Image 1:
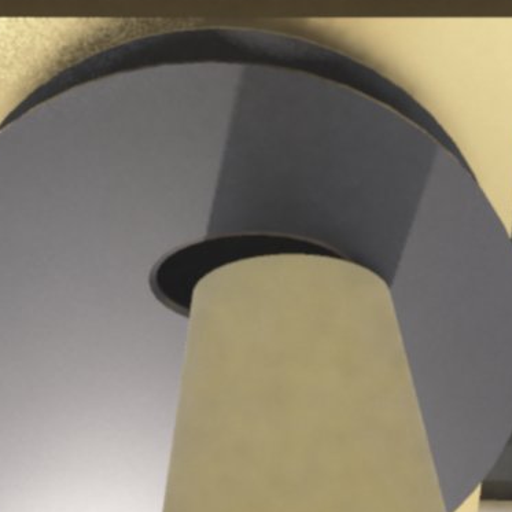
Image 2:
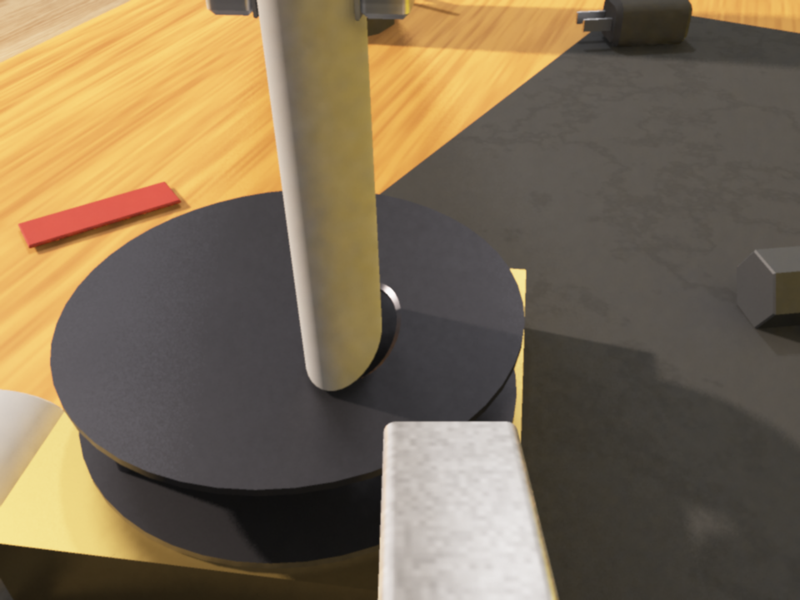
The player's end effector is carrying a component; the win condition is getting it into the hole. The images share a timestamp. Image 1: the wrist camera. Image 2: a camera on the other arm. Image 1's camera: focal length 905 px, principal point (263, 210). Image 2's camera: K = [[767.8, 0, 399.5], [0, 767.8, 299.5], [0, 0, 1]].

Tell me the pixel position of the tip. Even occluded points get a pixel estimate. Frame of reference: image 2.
(344, 343)

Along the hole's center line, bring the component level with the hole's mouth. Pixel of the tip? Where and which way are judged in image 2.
(344, 343)

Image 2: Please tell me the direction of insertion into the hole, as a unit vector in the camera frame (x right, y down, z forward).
[0.02, 0.79, 0.61]

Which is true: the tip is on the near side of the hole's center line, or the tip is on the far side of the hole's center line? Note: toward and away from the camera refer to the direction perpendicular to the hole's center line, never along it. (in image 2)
near side

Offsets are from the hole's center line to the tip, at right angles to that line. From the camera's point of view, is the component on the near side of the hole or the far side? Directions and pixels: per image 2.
The near side.

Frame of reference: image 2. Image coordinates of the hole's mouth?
(359, 327)

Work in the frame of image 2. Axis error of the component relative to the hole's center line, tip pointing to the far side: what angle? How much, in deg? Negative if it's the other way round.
0

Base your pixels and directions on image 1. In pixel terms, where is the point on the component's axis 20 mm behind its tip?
(295, 365)

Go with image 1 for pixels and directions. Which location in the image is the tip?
(291, 293)

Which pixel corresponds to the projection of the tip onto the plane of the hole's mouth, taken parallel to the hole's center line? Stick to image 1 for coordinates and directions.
(291, 292)

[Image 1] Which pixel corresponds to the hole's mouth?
(254, 281)

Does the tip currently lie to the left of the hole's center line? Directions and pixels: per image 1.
no

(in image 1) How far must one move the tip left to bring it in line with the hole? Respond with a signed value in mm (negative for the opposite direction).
6
